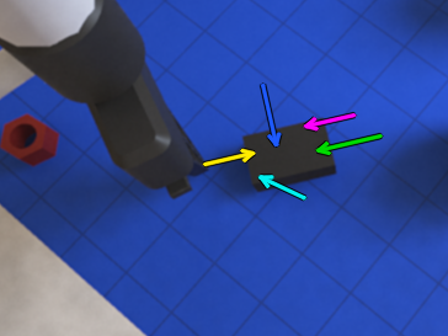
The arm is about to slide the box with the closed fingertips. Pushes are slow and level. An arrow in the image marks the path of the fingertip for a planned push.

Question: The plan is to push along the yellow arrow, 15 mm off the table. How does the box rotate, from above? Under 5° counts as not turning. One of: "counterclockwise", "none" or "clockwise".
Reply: none
